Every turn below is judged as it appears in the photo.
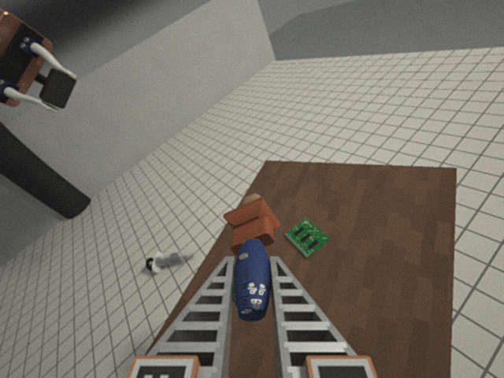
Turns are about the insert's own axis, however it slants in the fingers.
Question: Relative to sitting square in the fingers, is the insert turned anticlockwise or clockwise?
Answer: Anticlockwise
